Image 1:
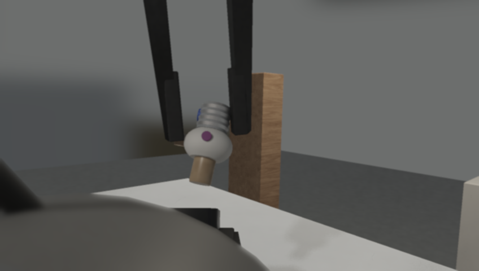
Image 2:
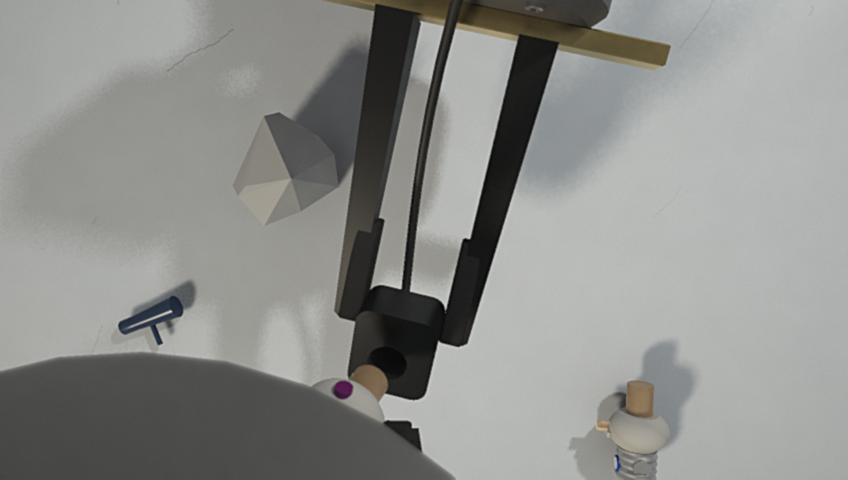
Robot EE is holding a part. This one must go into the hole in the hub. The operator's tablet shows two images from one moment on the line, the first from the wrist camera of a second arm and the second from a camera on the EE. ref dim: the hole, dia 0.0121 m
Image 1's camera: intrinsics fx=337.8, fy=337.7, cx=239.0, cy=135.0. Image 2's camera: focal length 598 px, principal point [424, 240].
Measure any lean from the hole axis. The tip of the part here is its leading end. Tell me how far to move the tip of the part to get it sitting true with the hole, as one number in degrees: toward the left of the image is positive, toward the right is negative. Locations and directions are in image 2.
11°
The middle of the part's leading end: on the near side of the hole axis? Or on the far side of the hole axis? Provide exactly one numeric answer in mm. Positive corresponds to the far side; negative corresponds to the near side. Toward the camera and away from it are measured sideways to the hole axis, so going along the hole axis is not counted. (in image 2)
-2.2
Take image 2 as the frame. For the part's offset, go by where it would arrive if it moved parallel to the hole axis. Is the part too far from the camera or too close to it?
Too close to the camera, by 2.2 mm.
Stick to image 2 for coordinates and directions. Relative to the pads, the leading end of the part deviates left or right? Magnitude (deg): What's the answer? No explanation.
19° right
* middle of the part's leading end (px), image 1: [199, 183]
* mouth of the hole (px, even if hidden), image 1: [194, 210]
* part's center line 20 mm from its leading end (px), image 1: [208, 143]
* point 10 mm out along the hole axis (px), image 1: [195, 188]
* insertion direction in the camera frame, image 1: [0.00, 0.96, -0.27]
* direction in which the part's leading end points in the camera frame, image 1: [-0.19, 0.94, -0.27]
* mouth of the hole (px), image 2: [387, 363]
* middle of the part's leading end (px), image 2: [371, 379]
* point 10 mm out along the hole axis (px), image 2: [379, 384]
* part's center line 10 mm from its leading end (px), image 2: [355, 401]
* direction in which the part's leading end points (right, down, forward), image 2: [0.34, -0.37, 0.86]
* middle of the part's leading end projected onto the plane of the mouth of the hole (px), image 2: [380, 355]
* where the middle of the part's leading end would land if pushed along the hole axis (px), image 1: [198, 209]
